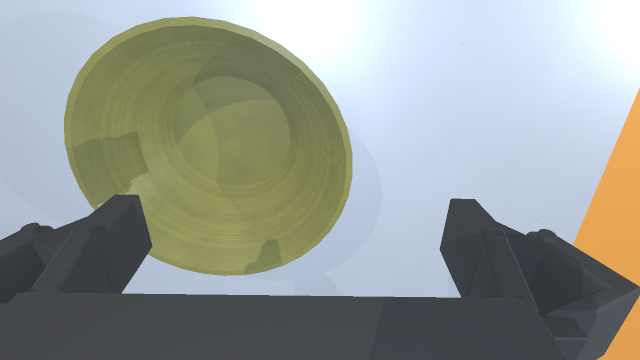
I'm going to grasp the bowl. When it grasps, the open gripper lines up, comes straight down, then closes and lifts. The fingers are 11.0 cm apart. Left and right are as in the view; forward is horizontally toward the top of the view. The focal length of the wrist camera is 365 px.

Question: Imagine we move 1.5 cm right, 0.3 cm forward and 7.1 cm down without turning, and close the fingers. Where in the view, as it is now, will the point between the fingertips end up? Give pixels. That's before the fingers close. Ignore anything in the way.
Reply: [332, 141]

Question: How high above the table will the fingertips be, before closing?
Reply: 4.8 cm

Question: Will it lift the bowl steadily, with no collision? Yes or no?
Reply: No
